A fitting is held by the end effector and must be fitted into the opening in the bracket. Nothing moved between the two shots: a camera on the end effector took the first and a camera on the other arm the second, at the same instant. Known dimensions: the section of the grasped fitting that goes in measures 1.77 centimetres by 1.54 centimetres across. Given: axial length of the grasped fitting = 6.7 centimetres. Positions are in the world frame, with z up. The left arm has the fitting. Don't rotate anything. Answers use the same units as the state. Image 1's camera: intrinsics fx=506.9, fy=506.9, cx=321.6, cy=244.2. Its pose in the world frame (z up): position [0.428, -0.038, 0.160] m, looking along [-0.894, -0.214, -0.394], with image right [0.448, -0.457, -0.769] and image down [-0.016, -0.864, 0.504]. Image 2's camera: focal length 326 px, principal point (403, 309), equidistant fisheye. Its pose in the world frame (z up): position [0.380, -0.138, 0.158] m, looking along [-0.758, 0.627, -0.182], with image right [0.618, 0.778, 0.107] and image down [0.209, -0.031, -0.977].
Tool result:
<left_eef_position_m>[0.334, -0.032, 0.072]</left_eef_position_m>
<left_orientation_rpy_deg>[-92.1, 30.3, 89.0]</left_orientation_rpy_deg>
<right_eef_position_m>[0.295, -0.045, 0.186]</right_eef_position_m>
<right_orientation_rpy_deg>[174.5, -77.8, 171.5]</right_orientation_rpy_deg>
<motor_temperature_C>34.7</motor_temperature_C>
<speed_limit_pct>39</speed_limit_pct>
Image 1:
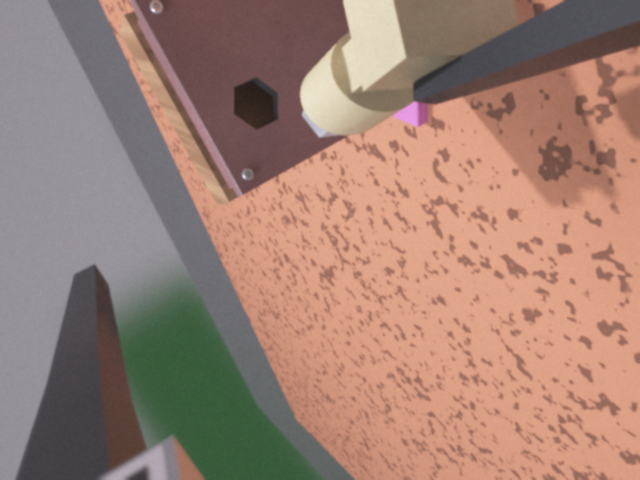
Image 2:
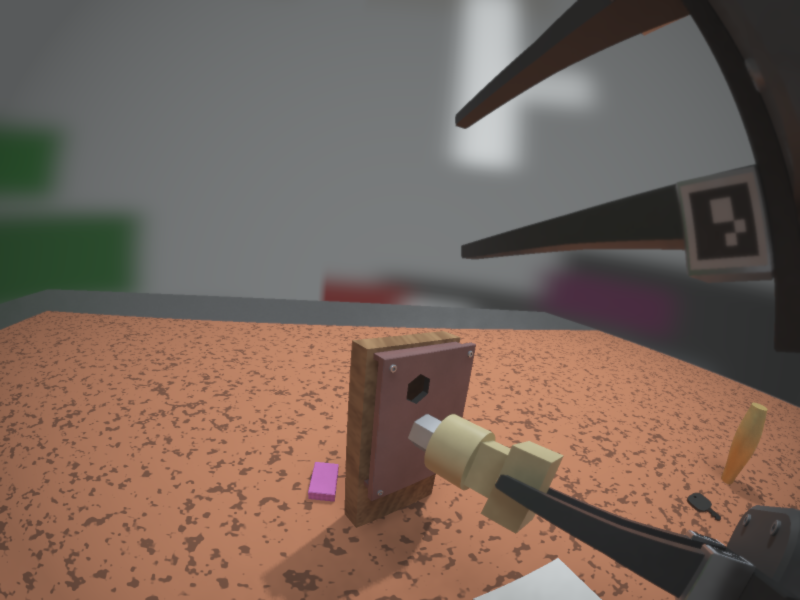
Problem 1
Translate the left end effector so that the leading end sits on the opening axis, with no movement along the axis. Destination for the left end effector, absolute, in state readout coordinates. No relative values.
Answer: [0.334, -0.018, 0.083]
